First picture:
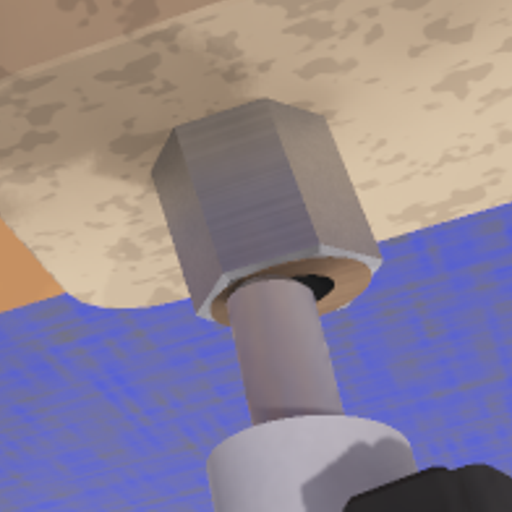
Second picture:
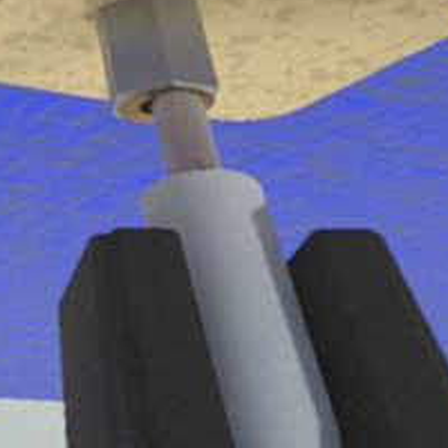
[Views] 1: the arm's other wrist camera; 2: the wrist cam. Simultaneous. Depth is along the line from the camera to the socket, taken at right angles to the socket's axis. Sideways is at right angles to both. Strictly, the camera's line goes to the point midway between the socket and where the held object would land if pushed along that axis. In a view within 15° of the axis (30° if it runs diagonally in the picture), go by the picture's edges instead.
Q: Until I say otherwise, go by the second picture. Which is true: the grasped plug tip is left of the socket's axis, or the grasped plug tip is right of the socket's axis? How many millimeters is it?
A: 1.2 mm right

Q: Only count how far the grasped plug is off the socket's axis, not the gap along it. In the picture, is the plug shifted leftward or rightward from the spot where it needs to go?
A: It's shifted rightward.

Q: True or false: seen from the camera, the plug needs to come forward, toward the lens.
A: False

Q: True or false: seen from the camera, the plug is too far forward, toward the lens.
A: True

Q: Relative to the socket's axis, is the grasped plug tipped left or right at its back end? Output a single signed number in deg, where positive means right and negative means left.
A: 1.5

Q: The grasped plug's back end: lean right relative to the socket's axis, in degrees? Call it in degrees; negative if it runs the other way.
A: 1.5

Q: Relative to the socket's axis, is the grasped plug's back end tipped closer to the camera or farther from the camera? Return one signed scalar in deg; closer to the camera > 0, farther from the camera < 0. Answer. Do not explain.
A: 9.3

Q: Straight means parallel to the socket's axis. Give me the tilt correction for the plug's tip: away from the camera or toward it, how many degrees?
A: Toward the camera, 9.3°
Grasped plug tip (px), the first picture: [267, 289]
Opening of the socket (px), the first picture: [290, 293]
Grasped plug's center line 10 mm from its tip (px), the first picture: [303, 443]
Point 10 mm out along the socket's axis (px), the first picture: [346, 448]
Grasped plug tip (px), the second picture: [175, 98]
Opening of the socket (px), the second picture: [165, 105]
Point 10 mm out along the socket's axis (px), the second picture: [186, 199]
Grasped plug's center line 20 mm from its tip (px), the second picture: [226, 293]
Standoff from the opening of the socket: 0.5 mm
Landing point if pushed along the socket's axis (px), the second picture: [174, 94]
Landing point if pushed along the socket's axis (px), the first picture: [264, 283]

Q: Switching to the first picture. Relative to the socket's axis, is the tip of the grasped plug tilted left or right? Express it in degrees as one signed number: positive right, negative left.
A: 5.7
